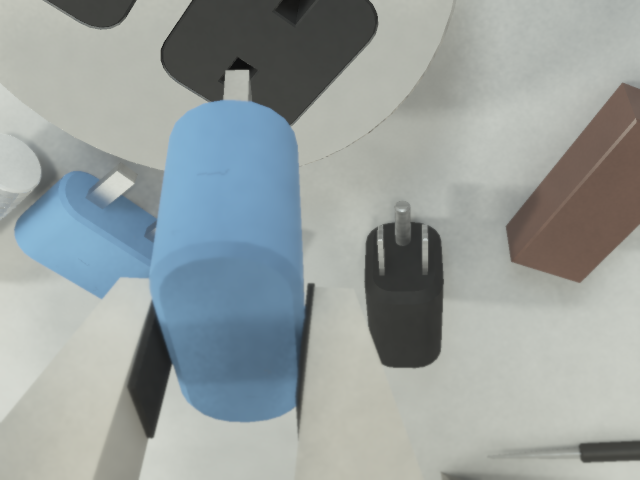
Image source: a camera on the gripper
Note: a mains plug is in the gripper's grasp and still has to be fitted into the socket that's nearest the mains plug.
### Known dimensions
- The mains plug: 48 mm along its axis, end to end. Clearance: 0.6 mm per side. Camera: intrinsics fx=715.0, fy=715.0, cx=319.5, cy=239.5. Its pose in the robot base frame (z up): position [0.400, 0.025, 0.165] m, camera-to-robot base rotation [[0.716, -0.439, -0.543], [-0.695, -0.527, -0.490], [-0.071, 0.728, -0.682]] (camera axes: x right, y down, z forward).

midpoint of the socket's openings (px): [265, 42]
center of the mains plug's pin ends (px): [244, 132]
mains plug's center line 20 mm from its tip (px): [241, 211]
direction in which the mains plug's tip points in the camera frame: [-0.04, -0.75, 0.66]
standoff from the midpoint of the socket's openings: 31 mm
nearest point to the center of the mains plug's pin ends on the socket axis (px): [245, 132]
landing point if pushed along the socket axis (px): [265, 42]
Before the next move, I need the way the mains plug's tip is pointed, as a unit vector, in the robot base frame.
[-0.06, 0.10, -0.99]
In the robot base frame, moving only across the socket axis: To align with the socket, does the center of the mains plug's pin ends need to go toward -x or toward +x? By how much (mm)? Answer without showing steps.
0 mm
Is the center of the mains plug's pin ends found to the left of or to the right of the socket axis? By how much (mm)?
0 mm
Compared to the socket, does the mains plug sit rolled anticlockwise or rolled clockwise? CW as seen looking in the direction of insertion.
anticlockwise
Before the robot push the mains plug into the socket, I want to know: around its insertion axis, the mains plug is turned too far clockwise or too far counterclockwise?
Too far counterclockwise
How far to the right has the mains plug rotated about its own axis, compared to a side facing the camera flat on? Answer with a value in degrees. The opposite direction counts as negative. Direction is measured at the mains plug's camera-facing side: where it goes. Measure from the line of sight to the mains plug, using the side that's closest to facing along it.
-7
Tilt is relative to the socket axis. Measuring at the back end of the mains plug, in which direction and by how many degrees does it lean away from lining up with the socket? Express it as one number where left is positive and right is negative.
-7°
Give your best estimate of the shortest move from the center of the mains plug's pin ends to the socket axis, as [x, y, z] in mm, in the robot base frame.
[0.1, 0.0, 0.0]
